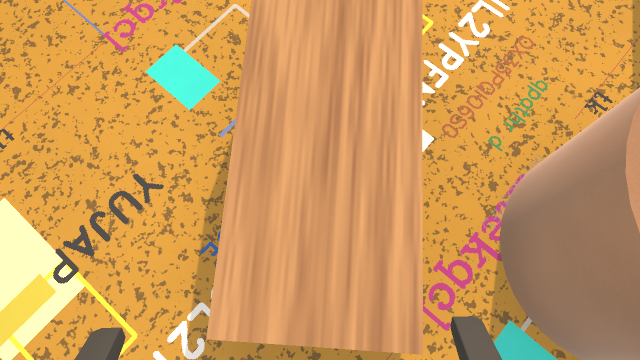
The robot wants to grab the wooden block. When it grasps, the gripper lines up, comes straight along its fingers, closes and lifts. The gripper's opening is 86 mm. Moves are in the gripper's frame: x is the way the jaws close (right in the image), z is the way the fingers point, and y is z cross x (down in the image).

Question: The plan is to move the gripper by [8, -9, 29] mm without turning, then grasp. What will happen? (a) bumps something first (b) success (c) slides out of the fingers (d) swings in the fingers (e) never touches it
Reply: e
